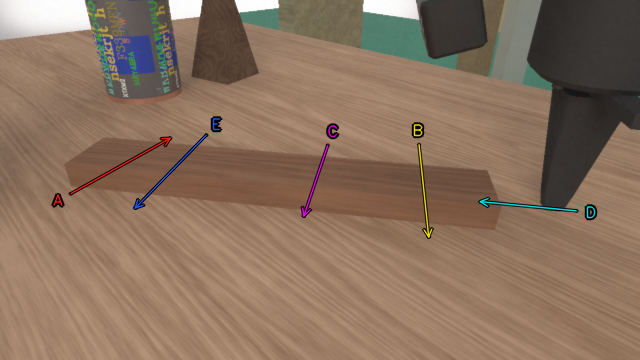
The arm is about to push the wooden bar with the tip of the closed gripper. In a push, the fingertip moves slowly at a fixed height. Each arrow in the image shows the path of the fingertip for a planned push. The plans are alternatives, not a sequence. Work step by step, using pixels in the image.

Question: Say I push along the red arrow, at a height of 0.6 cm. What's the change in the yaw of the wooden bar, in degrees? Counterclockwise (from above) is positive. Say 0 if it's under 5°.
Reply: Center of mass: (277, 178)
Path: (70, 193) to (170, 138)
Looking along the push, its line passes 9.6 cm left of the center of mass.
Pushing on the left turns it clockwise.
Answer: -26

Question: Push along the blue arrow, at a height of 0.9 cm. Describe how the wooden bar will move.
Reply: Center of mass: (277, 178)
Path: (206, 134) to (135, 208)
Looking along the push, its line passes 6.3 cm right of the center of mass.
Pushing on the right turns it counterclockwise.
Answer: It slides, and turns counterclockwise by about 30° (seen from above).
